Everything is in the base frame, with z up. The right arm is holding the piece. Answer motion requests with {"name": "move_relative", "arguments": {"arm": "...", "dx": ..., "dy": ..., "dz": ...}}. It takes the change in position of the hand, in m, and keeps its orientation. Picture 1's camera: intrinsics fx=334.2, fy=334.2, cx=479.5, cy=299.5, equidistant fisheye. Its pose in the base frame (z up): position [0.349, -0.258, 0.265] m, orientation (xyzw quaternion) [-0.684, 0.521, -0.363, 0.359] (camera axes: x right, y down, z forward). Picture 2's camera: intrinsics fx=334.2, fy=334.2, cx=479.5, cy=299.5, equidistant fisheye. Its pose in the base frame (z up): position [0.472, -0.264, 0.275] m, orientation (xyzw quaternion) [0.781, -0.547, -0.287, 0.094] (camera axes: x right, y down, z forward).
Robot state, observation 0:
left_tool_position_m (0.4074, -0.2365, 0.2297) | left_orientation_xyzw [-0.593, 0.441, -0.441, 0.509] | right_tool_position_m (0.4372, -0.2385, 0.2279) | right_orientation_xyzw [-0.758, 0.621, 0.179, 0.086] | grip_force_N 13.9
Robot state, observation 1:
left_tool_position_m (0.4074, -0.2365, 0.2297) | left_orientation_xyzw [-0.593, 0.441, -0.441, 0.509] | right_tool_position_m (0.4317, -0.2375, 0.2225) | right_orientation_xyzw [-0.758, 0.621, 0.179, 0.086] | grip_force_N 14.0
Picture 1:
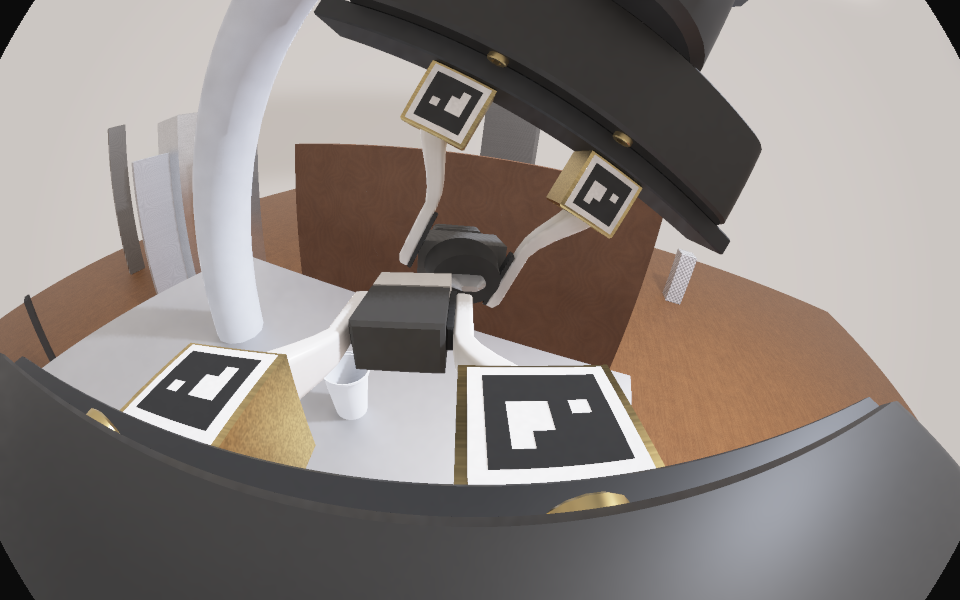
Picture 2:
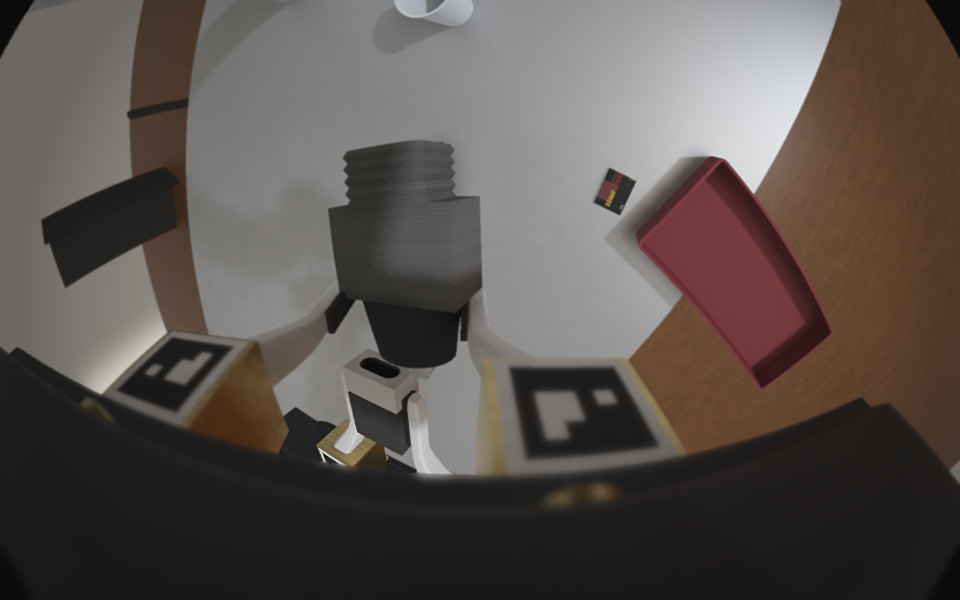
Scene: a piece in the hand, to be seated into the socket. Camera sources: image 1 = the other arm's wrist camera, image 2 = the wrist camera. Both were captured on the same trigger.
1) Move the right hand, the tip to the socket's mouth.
{"name": "move_relative", "arguments": {"arm": "right", "dx": -0.0051, "dy": 0.0110, "dz": -0.0009}}
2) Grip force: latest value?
14.0 N
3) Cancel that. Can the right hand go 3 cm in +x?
{"name": "move_relative", "arguments": {"arm": "right", "dx": 0.0300, "dy": 0.0000, "dz": 0.0000}}
